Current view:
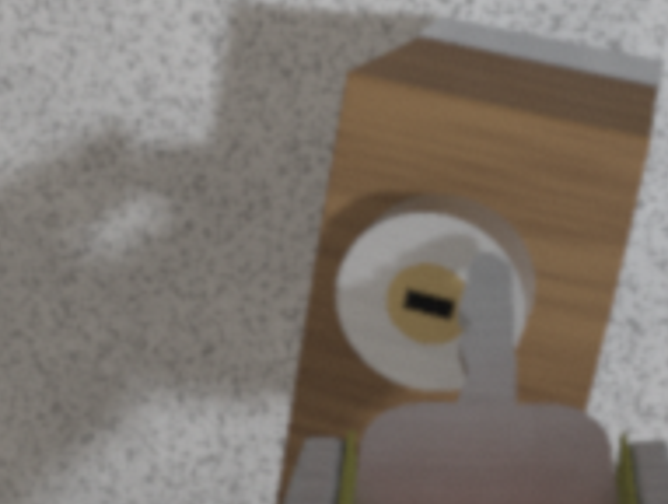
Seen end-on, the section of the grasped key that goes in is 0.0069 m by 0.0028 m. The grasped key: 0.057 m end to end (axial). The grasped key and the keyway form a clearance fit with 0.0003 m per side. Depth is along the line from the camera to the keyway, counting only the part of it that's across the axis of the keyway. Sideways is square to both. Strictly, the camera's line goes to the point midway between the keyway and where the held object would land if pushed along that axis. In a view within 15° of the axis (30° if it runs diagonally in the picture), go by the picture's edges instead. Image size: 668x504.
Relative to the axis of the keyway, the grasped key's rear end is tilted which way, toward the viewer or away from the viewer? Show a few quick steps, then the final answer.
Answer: Tip at (485, 260)
30 mm back along its center line: (485, 415)
If it were straight, that would be at (438, 342)
The difference has a component of 47.7 px away from the viewer
At about 7.94 px/mm, that's 47.7 / 7.94 = 6.0 mm
Its rear end leans asin(6.0 / 30) = 12° that way, so its tip points toward the viewer
Answer: away

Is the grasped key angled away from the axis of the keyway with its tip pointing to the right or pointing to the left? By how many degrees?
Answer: 18° left

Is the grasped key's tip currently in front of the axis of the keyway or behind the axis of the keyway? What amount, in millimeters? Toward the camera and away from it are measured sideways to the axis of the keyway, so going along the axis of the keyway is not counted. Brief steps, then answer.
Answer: Tip at (485, 260), keyway at (429, 304)
Gap along the axis ≈ 7.2 mm
Pushed straight in, it lands at (494, 245)
Its miss has a component of 84.4 px toward the viewer
Scale that way ≈ 6.46 px/mm
Offset = 84.4 / 6.46 = 13.1 mm
Answer: 13.1 mm in front

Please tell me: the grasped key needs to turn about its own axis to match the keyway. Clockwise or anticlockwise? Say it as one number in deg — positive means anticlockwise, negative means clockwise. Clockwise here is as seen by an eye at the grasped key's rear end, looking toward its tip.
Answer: -8
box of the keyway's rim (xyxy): [402, 287, 455, 321]
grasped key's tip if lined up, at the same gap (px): (417, 321)
